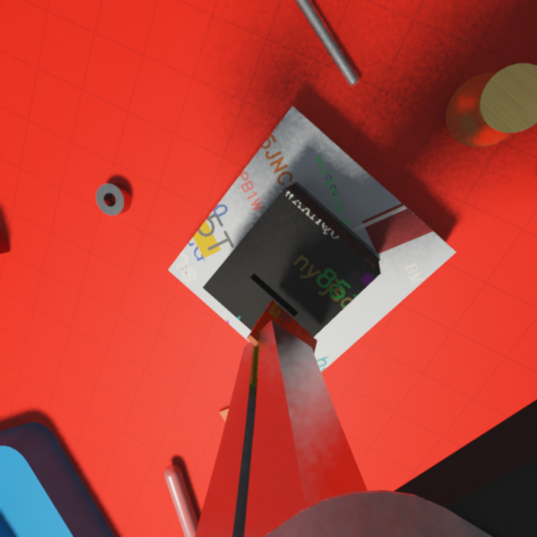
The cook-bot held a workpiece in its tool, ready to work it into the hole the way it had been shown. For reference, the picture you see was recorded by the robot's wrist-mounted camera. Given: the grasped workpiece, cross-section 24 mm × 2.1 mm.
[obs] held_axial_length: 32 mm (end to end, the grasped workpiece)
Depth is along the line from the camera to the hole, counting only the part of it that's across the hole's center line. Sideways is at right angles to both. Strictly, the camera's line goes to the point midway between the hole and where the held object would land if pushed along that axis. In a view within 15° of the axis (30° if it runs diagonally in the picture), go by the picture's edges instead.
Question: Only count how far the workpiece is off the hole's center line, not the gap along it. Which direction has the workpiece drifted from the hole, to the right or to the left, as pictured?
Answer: It has drifted to the right.
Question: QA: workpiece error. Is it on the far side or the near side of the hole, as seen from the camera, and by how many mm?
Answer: Far side, 3 mm
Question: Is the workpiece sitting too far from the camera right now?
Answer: Yes
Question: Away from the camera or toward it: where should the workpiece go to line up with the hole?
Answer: Toward it
